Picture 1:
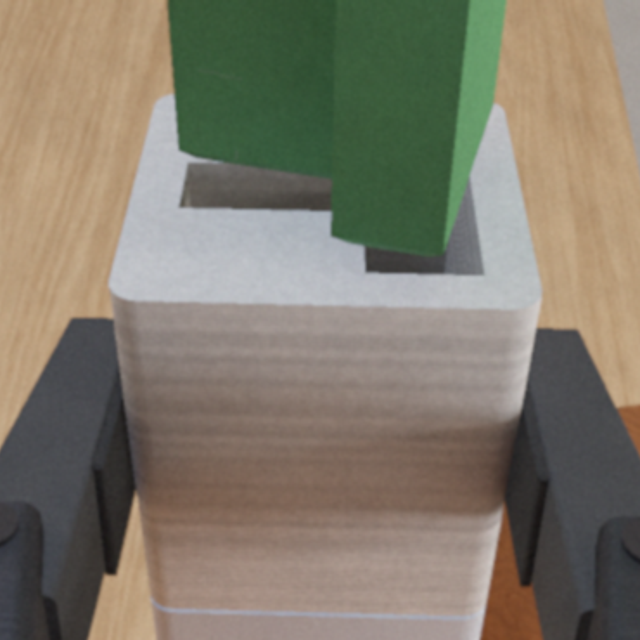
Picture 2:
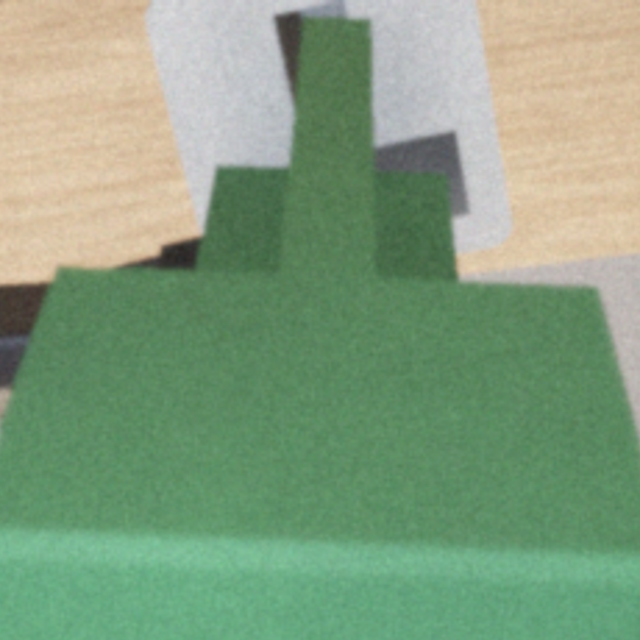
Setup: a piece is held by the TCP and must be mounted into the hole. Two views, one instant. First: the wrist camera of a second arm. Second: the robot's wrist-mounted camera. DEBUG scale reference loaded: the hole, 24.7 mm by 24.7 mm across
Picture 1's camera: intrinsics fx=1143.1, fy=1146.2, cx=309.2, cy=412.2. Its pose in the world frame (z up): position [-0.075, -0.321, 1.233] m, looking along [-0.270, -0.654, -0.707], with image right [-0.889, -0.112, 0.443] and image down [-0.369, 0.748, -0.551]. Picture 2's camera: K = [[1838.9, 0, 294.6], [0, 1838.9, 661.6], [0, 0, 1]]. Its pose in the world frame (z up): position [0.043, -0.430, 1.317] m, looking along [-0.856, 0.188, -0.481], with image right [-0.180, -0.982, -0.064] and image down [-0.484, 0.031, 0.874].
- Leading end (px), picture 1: (327, 164)
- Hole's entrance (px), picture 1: (327, 187)
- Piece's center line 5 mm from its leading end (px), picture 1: (328, 110)
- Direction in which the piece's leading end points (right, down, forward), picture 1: [-0.01, 0.74, 0.68]
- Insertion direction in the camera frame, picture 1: [-0.01, 0.74, 0.67]
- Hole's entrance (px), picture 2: (333, 126)
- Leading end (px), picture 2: (333, 133)
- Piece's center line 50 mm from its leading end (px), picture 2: (325, 329)
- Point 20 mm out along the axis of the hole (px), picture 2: (331, 192)
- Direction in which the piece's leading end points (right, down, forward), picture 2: [0.03, -0.56, 0.83]
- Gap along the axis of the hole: 2 mm
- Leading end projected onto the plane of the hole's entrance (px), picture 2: (333, 126)
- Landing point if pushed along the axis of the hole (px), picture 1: (327, 188)
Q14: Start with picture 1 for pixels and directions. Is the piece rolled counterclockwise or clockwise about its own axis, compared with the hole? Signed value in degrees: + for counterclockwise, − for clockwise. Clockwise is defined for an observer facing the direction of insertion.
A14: -14
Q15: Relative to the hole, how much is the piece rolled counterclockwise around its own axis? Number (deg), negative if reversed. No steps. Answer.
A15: -14
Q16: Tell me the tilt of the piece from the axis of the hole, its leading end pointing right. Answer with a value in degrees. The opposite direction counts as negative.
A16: 0
